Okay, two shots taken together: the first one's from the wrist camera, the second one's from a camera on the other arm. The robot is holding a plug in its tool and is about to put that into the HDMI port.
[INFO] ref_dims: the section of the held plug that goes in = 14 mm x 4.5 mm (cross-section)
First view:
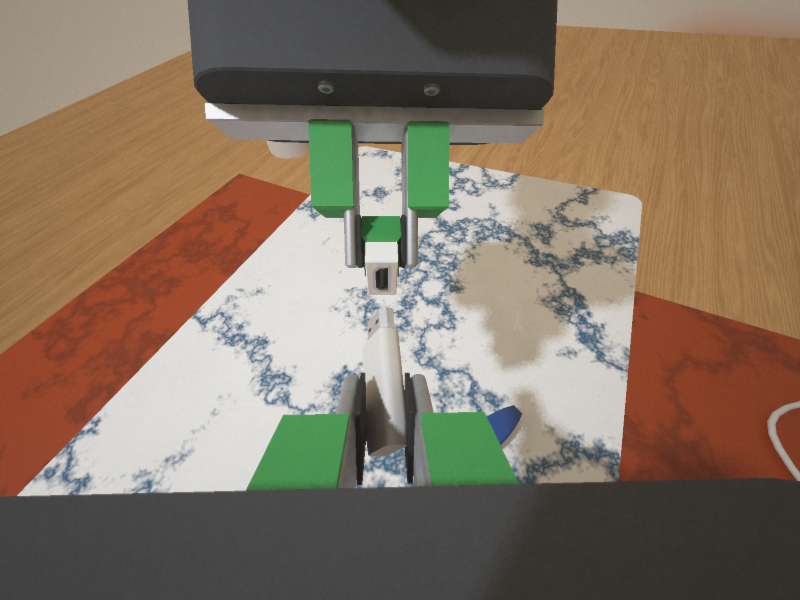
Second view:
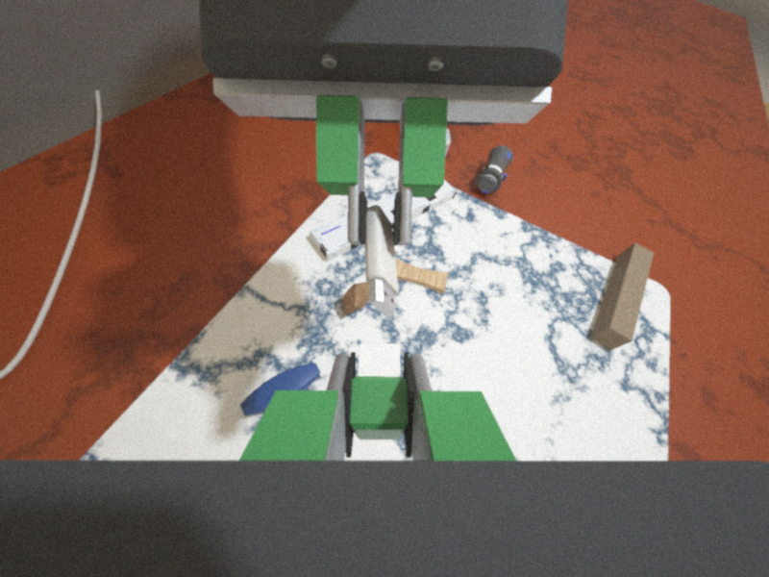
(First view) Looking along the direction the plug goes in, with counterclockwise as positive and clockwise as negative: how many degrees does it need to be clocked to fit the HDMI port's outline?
26°
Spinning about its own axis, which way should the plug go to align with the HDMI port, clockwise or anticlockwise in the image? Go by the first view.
It should go anticlockwise.
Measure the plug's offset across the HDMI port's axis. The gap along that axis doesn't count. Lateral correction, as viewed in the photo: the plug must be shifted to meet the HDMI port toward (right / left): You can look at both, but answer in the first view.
Right
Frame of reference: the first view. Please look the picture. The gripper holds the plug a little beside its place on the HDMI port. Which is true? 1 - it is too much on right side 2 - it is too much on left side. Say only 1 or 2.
2
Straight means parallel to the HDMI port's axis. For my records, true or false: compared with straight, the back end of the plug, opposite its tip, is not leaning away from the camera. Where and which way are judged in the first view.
True
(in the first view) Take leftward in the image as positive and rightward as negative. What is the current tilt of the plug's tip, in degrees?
3°
